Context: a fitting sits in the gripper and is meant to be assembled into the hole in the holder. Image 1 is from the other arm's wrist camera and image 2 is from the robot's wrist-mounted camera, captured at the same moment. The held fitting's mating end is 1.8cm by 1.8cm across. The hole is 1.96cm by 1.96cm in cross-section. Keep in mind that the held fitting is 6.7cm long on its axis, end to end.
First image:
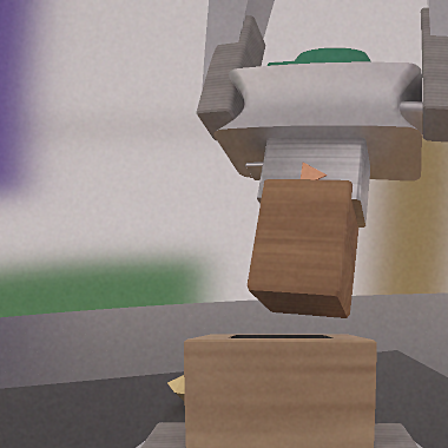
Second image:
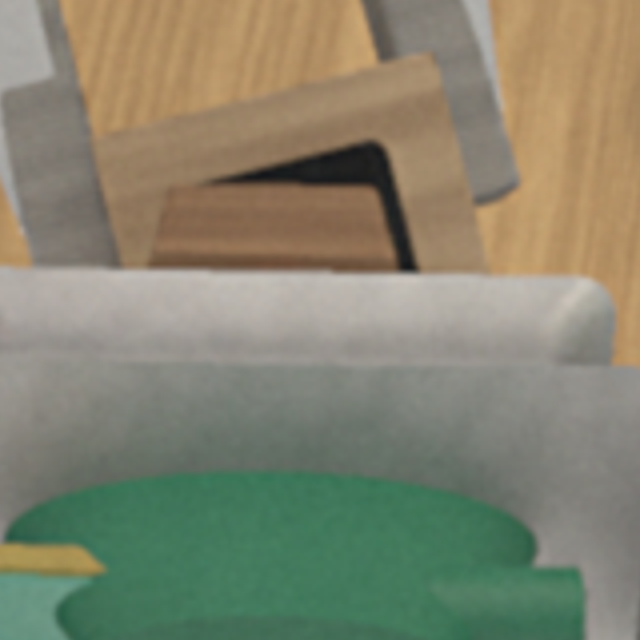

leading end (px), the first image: (300, 304)
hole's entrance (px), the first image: (280, 336)
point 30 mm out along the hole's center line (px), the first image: (280, 189)
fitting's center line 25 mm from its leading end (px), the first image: (315, 194)
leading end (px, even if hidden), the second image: (270, 283)
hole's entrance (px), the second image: (308, 265)
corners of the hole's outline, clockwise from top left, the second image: (176, 189), (384, 135), (437, 340), (231, 396)
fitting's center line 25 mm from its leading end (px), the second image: (270, 379)
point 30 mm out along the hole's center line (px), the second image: (351, 280)
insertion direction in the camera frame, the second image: [-0.09, 0.01, 1.00]
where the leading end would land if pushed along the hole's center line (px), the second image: (265, 280)
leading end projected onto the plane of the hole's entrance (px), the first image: (300, 336)

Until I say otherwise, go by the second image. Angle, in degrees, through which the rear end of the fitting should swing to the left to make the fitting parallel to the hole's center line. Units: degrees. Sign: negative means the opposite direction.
-5

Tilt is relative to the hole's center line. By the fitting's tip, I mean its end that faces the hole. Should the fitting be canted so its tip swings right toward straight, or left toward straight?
Left

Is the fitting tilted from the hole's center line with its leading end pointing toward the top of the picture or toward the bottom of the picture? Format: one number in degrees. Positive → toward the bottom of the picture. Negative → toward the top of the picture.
-13

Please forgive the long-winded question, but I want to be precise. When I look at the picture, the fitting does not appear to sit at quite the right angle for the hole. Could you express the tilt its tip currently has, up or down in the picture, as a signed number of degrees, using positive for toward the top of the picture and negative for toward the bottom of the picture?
+13°

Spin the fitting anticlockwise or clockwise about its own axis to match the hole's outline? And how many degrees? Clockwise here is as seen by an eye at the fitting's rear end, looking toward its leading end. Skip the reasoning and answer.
anticlockwise, 15°

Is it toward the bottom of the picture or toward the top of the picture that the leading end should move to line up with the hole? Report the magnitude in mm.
up, 1.3 mm

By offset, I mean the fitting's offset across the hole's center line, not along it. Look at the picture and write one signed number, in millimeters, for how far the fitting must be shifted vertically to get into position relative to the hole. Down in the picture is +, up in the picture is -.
-1.3 mm
